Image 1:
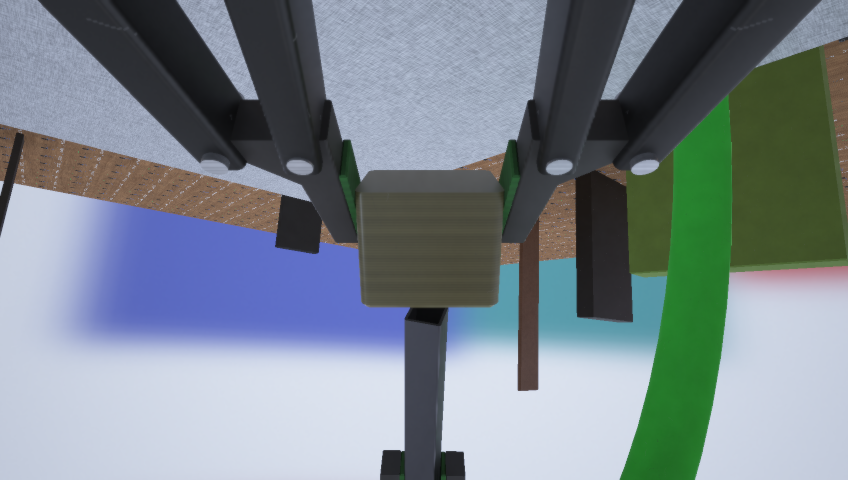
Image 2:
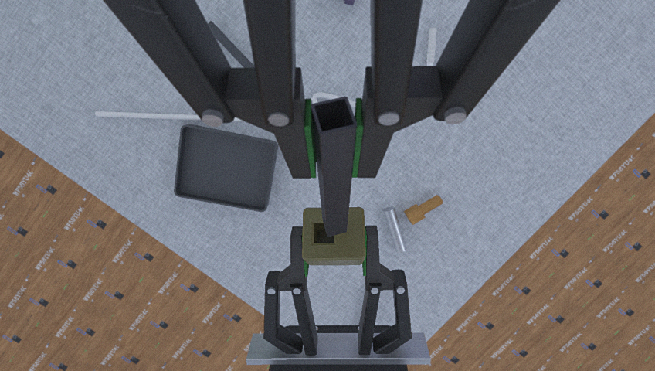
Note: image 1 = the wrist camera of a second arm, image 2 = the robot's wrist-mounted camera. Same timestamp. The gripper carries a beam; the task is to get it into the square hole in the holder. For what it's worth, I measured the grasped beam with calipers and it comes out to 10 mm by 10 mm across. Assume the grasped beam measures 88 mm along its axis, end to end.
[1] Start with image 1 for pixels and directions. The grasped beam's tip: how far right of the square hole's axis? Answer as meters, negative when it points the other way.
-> -0.006
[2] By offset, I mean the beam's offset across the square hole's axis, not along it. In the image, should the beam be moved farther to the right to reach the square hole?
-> Yes
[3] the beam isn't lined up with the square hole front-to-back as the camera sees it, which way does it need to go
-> forward, toward the camera
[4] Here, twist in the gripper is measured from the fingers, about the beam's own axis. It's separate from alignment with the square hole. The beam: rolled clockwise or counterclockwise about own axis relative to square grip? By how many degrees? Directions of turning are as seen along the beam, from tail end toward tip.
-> Counterclockwise, 15°
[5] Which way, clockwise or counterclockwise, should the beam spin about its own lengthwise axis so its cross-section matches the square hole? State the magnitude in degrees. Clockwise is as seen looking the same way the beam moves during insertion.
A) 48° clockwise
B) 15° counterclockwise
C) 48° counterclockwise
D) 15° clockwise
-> D
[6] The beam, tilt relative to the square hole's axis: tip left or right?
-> Right
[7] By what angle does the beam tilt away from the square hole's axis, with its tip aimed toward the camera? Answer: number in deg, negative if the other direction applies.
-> 7
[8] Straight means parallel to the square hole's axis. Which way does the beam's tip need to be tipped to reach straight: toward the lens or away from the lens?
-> Away from the lens, by 7°.
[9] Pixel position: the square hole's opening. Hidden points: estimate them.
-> [449, 284]
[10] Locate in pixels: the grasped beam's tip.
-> [426, 312]
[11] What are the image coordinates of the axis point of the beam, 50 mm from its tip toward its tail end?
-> [423, 443]
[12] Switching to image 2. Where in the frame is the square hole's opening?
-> [323, 232]
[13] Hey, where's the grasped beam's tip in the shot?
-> [334, 225]
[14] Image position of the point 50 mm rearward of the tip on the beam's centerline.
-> [334, 180]
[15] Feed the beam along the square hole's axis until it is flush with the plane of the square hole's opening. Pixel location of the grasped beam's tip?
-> [335, 228]
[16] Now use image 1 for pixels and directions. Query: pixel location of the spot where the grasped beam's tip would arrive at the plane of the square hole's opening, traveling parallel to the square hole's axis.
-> [426, 281]
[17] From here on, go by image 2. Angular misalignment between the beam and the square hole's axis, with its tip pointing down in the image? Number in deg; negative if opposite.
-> 7
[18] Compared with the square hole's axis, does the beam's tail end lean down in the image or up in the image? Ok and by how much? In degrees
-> Up, 7°
